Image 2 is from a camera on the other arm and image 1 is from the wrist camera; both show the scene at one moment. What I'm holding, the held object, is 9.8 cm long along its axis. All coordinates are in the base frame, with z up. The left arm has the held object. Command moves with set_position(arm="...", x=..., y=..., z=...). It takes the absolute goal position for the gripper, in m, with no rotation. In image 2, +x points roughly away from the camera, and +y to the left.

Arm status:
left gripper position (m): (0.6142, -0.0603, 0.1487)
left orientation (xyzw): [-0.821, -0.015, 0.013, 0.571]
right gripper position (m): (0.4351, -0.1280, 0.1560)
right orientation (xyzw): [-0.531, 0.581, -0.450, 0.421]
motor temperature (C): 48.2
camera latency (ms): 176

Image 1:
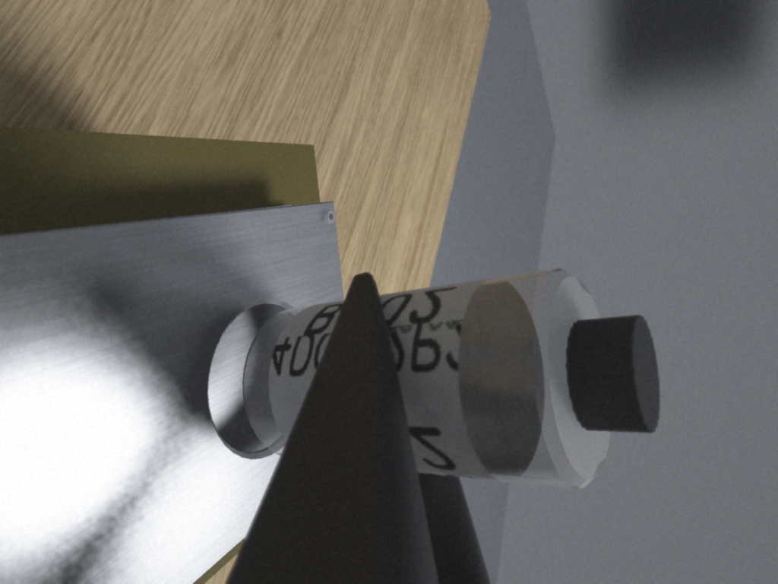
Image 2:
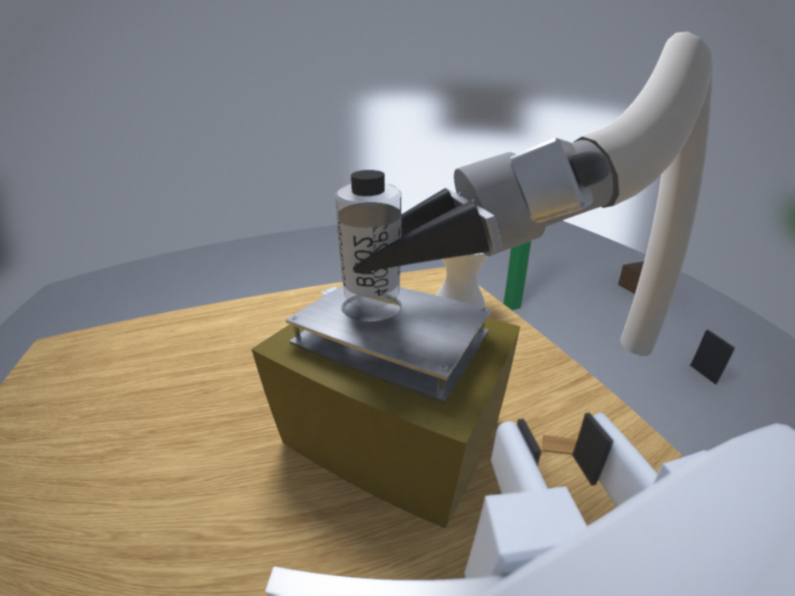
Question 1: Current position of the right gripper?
(0.4351, -0.1280, 0.1560)
